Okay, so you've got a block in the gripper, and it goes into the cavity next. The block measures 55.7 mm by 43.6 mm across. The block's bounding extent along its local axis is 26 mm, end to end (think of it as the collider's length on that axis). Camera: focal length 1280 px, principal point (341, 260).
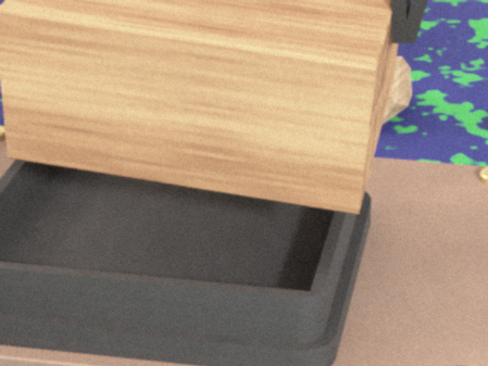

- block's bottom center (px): (214, 117)
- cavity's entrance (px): (166, 202)
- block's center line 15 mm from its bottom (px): (216, 37)
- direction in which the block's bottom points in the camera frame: [-0.08, 0.79, 0.61]
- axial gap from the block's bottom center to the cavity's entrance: 1.5 cm
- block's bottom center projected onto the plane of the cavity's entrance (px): (217, 196)
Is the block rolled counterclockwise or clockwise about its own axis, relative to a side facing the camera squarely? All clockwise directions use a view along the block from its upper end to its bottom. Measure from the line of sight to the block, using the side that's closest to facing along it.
clockwise
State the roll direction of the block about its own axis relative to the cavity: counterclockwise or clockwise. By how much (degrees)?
0°
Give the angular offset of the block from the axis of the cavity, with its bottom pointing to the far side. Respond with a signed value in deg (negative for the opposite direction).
6
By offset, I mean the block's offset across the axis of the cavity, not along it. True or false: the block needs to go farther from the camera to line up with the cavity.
False
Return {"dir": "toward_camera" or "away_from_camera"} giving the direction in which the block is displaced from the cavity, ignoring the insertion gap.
{"dir": "away_from_camera"}
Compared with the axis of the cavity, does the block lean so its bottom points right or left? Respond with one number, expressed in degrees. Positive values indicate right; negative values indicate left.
-3
